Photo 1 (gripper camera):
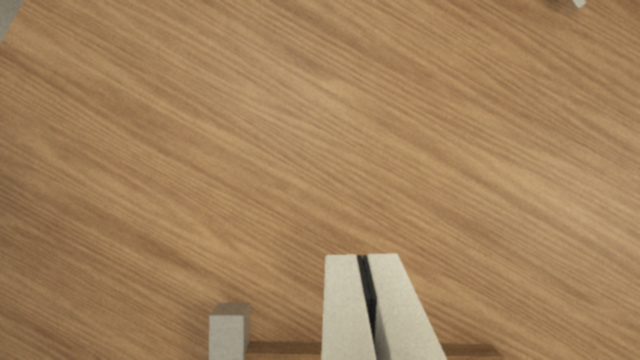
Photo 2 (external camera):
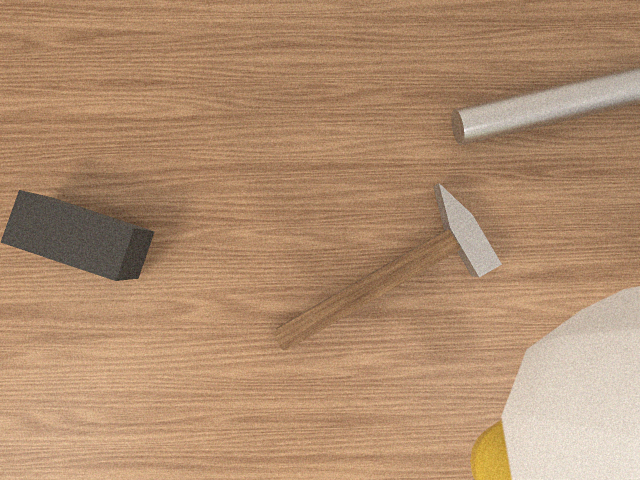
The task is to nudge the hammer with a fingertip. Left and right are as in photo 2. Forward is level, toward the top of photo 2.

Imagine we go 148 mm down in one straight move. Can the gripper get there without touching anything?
Yes
